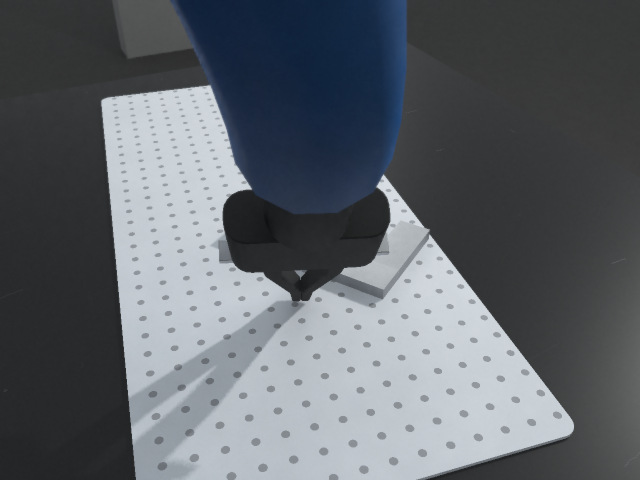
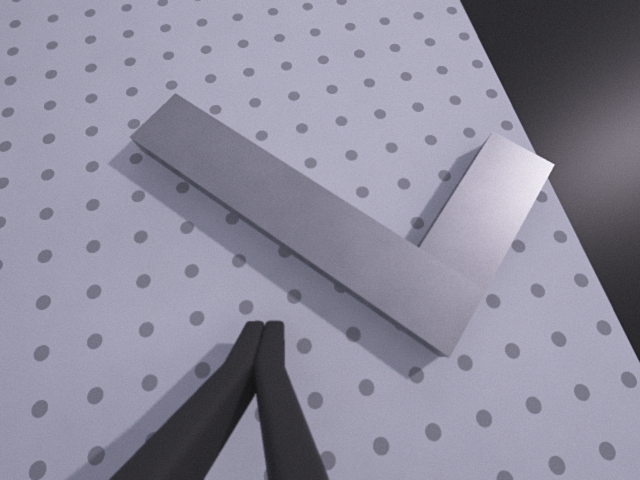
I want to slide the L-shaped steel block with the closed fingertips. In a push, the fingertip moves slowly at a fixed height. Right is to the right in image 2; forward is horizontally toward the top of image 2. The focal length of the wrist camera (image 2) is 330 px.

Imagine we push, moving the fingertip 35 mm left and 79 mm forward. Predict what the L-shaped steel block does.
It slides, and turns clockwise by about 10° (seen from above).

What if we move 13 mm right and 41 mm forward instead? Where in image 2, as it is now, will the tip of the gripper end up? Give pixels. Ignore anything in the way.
(303, 231)

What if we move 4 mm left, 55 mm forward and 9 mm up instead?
(259, 189)

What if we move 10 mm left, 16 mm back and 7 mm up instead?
(228, 390)
